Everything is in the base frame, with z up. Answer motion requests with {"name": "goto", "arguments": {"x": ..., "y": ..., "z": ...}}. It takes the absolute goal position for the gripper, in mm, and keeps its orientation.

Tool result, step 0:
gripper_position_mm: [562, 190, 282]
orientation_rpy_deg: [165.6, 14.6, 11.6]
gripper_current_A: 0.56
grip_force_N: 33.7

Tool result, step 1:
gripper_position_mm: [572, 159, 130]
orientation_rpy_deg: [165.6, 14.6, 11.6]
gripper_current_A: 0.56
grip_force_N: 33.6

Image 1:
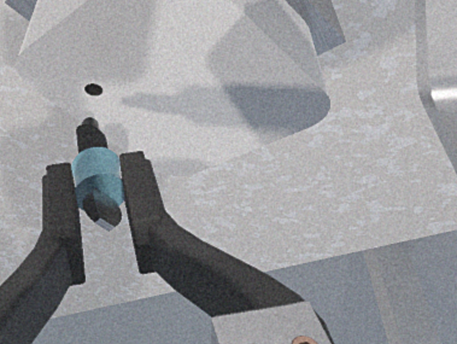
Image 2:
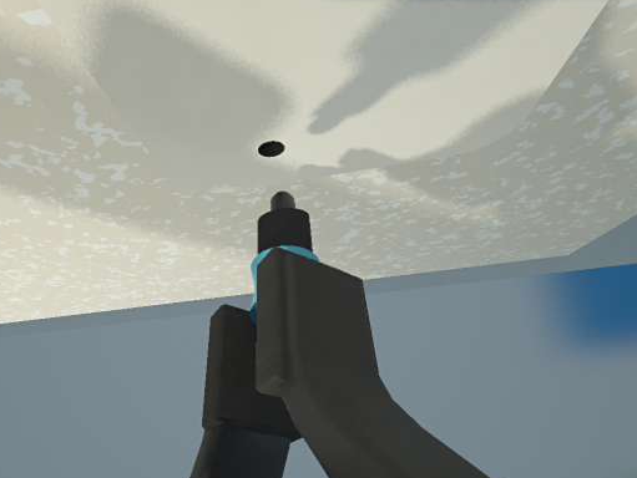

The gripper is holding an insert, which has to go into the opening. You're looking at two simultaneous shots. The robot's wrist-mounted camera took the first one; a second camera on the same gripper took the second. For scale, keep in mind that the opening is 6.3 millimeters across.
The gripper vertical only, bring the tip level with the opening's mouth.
{"name": "goto", "arguments": {"x": 572, "y": 159, "z": 118}}
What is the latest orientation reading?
[165.6, 14.6, 11.6]
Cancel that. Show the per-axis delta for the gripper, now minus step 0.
[10, -31, -152]
